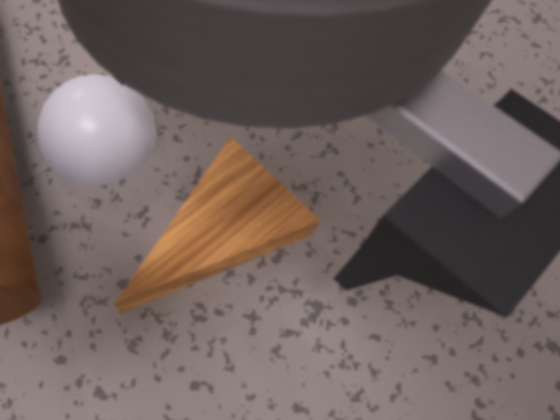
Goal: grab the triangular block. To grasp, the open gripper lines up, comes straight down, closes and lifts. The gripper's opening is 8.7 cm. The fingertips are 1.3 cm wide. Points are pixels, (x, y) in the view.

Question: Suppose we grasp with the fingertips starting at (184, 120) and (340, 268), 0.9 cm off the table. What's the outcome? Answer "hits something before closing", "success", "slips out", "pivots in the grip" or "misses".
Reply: success
